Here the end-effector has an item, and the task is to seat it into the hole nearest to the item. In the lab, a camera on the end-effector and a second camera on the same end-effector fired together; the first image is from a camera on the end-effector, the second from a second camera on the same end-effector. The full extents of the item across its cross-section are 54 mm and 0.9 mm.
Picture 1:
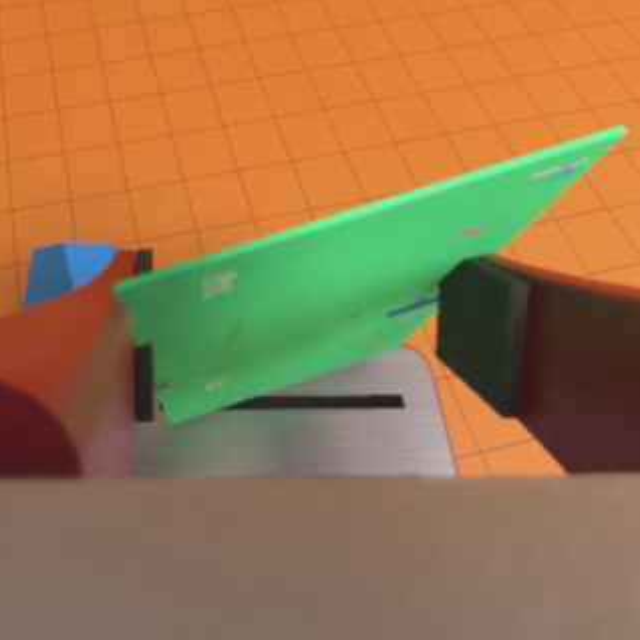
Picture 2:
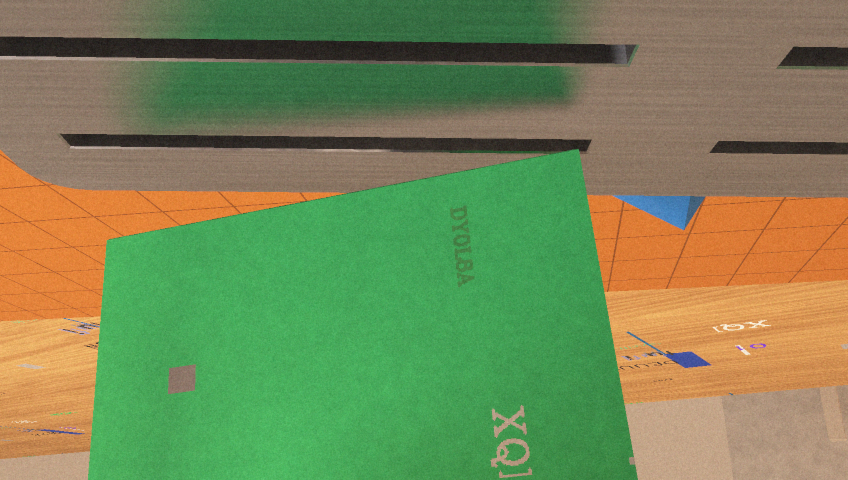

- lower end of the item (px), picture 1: (284, 384)
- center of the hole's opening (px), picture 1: (281, 402)
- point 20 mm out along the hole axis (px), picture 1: (300, 384)
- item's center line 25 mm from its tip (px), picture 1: (299, 357)
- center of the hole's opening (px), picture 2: (328, 144)
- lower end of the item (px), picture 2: (327, 198)
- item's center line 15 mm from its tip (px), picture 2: (332, 333)
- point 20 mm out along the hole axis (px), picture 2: (318, 326)
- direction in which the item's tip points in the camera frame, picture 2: [-0.08, -0.93, 0.36]
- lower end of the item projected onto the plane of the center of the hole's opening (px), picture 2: (329, 157)
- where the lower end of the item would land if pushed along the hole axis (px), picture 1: (280, 388)
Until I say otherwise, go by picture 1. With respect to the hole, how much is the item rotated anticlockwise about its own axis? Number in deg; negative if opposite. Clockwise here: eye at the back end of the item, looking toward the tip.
16
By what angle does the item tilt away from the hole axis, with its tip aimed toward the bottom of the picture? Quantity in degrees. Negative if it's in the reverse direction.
0
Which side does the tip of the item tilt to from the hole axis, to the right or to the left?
right
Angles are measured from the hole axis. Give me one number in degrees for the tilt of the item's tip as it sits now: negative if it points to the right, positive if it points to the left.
-5°
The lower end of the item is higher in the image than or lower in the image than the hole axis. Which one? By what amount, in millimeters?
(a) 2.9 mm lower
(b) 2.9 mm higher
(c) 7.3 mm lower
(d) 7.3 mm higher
b
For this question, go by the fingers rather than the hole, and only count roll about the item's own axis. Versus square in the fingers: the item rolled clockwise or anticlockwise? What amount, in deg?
anticlockwise, 16°
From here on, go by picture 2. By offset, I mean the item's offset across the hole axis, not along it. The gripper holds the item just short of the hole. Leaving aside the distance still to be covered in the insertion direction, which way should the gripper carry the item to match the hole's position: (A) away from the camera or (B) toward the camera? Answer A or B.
B
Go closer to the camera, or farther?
Closer.
